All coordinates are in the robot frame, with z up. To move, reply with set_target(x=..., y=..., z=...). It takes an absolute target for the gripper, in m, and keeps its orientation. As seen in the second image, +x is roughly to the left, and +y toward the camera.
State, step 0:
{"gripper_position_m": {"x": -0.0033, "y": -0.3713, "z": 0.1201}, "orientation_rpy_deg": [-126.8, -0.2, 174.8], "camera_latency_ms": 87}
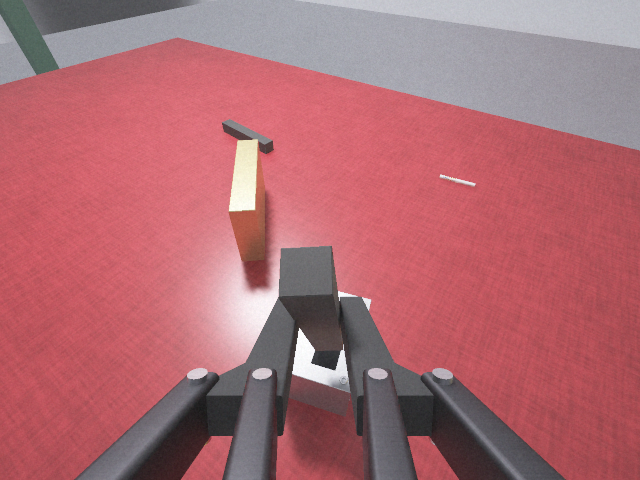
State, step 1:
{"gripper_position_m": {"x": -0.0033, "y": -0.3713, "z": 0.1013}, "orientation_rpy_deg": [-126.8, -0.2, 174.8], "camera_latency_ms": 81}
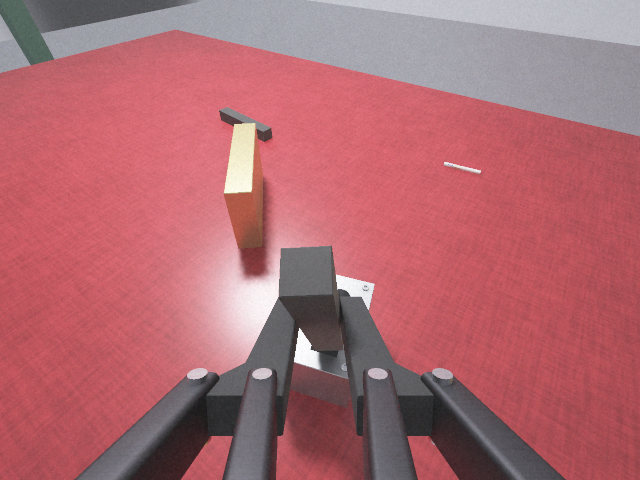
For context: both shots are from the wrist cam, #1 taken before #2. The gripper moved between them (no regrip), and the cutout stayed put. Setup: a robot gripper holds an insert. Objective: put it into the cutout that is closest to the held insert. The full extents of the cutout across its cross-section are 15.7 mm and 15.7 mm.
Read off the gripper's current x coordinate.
-0.0033 m
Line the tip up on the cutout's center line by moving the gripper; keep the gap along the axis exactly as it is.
set_target(x=-0.0023, y=-0.3716, z=0.1013)
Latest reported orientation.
[-126.8, -0.2, 174.8]
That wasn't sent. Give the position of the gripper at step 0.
{"x": -0.0033, "y": -0.3713, "z": 0.1201}
